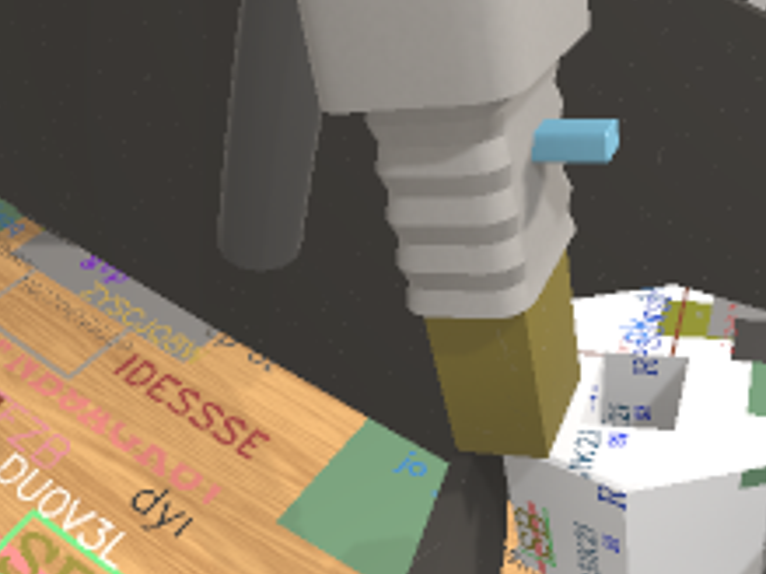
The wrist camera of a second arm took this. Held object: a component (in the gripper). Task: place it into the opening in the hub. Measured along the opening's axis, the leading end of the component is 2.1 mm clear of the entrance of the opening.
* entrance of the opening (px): (637, 389)
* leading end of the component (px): (521, 415)
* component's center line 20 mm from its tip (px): (497, 275)
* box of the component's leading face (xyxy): [461, 377, 579, 459]
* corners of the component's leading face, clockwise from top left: (499, 377), (579, 382), (547, 459), (461, 451)
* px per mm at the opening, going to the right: 7.6
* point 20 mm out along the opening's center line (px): (632, 253)
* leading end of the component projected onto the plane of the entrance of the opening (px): (523, 428)
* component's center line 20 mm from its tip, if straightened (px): (501, 273)
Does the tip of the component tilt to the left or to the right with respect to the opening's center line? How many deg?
right, 1°
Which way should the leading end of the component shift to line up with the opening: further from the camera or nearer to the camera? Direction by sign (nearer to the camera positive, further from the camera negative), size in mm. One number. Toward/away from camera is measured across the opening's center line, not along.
-6
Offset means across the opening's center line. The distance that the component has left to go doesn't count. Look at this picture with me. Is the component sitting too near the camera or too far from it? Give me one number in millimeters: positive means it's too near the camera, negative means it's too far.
+6 mm
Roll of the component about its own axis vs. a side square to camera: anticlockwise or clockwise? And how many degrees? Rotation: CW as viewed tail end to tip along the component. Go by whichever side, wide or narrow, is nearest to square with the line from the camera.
clockwise, 24°
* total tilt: 2°
